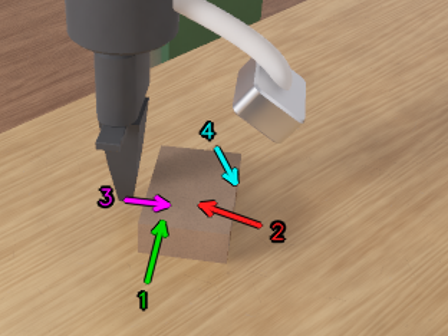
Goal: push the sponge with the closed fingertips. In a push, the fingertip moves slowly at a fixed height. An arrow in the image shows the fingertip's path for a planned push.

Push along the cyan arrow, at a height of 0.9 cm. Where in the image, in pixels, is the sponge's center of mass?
(191, 201)

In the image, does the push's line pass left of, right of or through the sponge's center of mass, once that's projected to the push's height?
Right of it

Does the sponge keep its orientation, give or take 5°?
No
